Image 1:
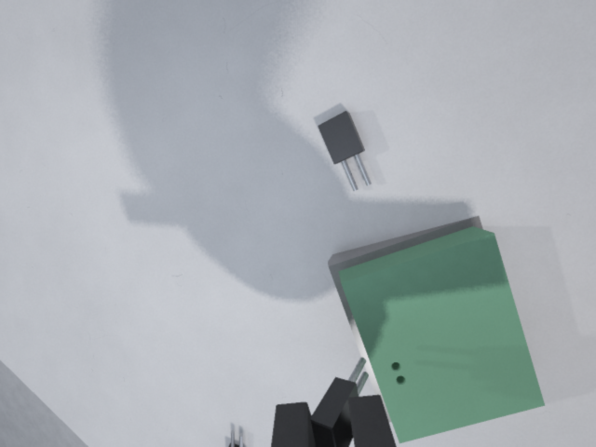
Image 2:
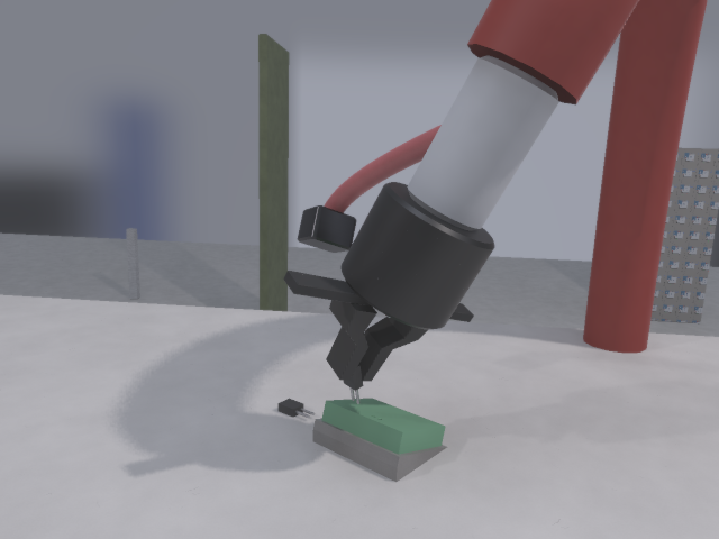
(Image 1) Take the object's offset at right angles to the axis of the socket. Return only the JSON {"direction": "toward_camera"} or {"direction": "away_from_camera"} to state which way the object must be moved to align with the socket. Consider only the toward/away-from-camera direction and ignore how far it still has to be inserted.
{"direction": "away_from_camera"}
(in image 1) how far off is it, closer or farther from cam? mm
closer, 10 mm
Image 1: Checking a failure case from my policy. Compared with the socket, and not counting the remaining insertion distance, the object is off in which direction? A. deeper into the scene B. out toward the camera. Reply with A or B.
B
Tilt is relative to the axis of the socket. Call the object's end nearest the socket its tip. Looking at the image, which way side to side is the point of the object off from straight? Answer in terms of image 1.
Right
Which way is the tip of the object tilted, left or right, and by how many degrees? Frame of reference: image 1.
Right, 30.5 degrees
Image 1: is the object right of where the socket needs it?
no
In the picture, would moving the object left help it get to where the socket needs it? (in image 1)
No
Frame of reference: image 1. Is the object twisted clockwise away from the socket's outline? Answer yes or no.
Yes
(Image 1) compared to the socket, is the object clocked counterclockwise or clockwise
clockwise
